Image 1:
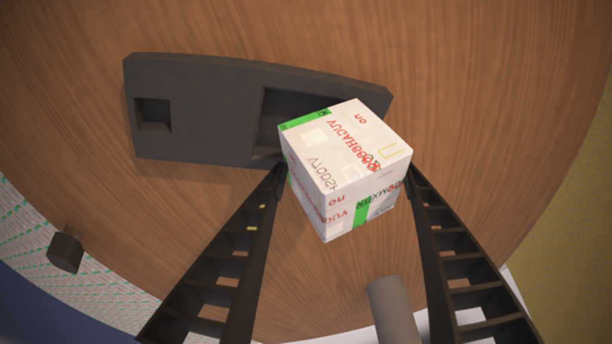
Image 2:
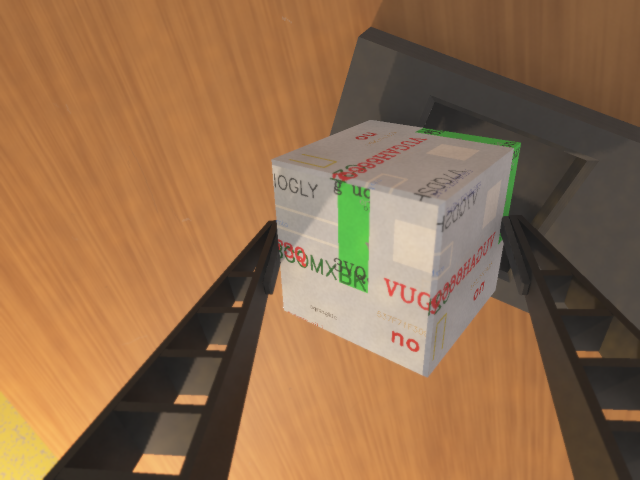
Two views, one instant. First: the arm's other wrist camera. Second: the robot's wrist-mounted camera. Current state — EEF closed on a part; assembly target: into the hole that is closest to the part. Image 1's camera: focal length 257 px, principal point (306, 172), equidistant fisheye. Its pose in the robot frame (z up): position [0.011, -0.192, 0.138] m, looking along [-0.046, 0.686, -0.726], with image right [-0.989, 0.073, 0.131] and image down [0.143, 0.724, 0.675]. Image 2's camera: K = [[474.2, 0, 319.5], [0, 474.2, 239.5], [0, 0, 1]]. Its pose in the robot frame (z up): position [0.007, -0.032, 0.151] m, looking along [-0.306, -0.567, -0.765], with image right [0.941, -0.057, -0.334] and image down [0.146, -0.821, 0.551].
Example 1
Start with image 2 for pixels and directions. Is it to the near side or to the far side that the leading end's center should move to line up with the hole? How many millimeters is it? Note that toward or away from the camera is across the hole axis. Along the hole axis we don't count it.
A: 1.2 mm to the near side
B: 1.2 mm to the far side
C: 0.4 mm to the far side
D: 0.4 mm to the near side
B
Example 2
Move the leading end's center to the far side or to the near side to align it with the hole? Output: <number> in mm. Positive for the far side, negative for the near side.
1.2
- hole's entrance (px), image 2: (473, 197)
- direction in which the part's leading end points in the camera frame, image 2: [0.61, -0.39, 0.69]
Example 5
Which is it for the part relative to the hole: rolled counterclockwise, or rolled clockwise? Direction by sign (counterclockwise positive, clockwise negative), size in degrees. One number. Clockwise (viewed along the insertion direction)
20
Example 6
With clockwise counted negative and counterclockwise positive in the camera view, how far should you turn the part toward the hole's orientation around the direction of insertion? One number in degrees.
-20°
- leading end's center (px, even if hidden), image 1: (319, 142)
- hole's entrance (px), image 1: (297, 130)
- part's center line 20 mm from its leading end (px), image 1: (338, 165)
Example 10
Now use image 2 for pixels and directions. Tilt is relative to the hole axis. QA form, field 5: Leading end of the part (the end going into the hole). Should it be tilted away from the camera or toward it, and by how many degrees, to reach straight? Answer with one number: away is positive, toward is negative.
-4°
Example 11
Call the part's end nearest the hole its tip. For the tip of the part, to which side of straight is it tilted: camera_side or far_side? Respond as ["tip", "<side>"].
["tip", "far_side"]
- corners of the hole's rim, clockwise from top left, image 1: (265, 89), (346, 103), (323, 164), (253, 157)
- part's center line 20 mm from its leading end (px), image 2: (400, 227)
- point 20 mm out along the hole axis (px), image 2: (467, 231)
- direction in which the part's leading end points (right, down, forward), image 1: [-0.44, -0.67, 0.60]
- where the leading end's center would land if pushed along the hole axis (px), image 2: (438, 186)
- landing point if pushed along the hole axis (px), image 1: (316, 131)
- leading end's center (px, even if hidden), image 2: (433, 202)
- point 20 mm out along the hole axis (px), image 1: (302, 151)
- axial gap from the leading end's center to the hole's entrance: 10.5 mm
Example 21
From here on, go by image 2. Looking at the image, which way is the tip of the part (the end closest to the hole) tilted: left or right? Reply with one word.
right
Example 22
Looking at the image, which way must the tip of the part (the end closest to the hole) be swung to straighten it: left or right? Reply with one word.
left
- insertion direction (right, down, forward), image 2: [0.33, -0.55, 0.76]
